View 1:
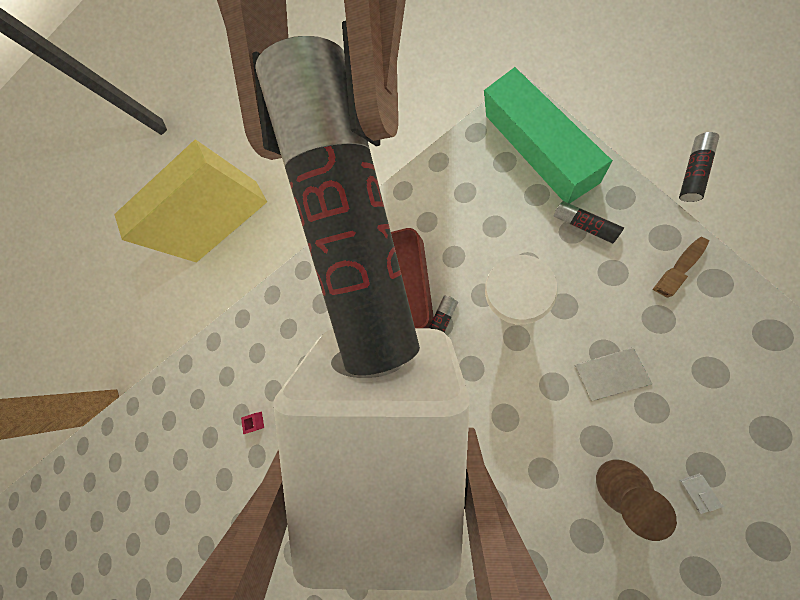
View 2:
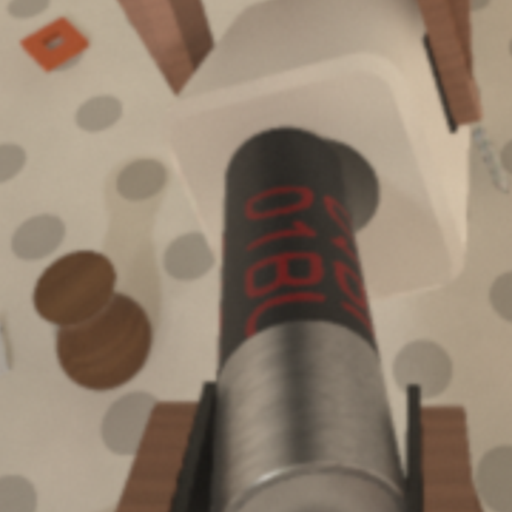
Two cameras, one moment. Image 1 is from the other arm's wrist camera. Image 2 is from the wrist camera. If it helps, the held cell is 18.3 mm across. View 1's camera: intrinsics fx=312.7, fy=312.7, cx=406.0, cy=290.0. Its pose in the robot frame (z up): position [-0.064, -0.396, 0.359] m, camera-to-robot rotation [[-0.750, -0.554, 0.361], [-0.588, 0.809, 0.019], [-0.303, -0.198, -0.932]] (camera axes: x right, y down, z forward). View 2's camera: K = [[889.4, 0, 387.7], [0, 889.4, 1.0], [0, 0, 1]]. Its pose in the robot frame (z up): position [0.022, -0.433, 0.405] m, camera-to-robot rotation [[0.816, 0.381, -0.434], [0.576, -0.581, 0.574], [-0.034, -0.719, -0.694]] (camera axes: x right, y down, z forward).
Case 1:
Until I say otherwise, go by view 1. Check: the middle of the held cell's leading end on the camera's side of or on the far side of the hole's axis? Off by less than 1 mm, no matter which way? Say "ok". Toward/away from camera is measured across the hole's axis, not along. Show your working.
View 1: tip at (382, 357), hole at (369, 359)
View 2: tip at (283, 178), hole at (321, 190)
Let g be the gap along the axis, d the offset away from view 1's camera, and s the offset to the right in view 1
s ≈ 3.4 mm
In view 1 it looks 0.1 mm out along the axis: 0.9 g + 0.44 d - 0.01 s = 0.1
In view 2 it looks -6.3 mm across the axis (right is positive): 0.67 d - 0.74 s = -6.3
Solving: g = 2.9 mm, d = -5.6 mm
=> Camera's side
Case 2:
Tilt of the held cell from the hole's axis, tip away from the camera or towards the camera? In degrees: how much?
6° towards
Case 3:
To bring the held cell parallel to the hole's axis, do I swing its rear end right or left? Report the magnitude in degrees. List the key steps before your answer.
Tip at (382, 357)
50 mm back along its center line: (323, 140)
If it were straight, that would be at (378, 128)
The difference has a component of 56.7 px left
At about 4.91 px/mm, that's 56.7 / 4.91 = 11.5 mm
Its rear end leans asin(11.5 / 50) = 13° that way, so its tip points right
=> 13° right
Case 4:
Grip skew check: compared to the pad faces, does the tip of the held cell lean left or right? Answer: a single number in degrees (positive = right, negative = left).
9
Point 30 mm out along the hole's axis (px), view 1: (365, 241)
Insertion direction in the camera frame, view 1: [0.00, 0.97, 0.24]
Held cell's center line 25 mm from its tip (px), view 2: (291, 274)
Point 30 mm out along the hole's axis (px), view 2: (282, 312)
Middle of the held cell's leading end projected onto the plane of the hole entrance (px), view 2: (287, 168)
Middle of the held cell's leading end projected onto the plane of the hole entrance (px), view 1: (383, 368)
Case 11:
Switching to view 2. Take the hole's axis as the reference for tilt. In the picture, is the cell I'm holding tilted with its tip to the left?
Yes
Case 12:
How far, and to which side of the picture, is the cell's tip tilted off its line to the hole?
13° to the left
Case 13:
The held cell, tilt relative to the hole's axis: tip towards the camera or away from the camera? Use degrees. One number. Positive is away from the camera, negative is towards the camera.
6
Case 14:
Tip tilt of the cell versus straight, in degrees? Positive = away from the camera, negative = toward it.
+6°
